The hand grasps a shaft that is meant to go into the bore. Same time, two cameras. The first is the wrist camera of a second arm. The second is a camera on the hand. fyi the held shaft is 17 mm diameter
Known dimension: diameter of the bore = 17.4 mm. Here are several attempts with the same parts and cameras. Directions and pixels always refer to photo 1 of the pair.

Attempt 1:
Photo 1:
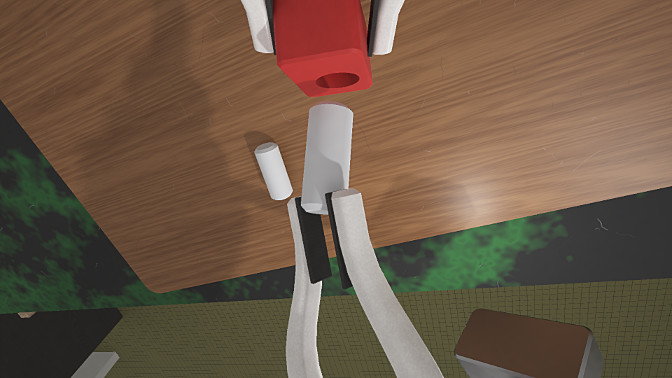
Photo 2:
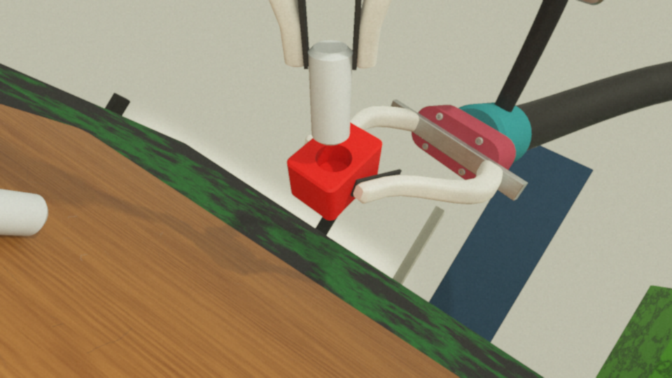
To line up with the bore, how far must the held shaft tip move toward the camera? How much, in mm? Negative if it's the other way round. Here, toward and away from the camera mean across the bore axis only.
-0.7

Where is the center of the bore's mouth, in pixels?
(337, 80)

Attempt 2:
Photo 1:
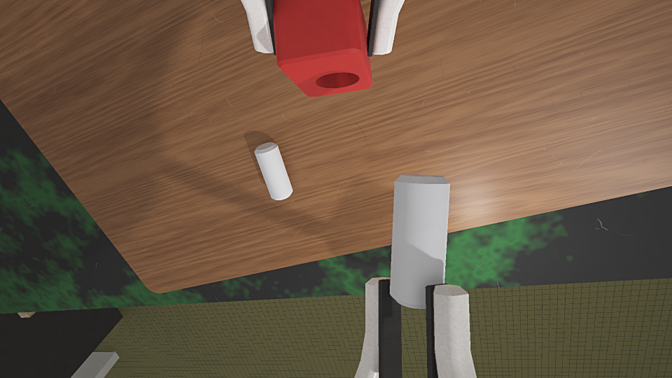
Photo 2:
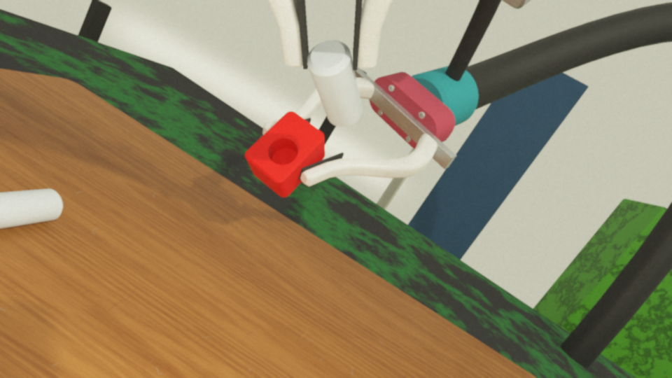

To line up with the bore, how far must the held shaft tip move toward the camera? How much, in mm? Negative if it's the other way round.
-23.2

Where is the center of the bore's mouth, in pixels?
(337, 80)
